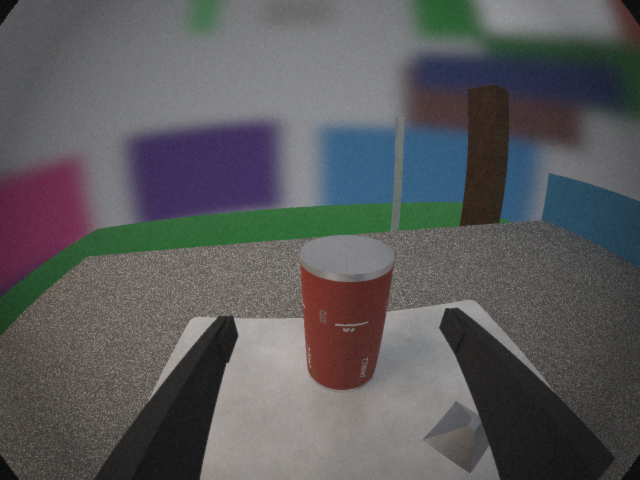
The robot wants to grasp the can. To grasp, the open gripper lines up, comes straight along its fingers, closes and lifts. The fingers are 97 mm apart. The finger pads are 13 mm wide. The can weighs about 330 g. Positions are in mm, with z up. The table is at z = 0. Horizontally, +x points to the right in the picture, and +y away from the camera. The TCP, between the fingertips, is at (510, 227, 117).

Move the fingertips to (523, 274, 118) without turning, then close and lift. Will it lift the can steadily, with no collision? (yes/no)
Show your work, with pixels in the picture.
Open fingertips: (278, 275) and (429, 270)
Their height above the table: 118 mm
Way in: clear.
The fingers overlap it by 8 mm from their tips.
They meet a corner or a slope.
That's too steep for friction to hold.
Answer: no

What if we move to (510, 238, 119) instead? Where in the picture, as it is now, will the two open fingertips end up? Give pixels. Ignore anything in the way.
(242, 307) and (433, 301)

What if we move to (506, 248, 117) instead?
(239, 299) and (419, 294)
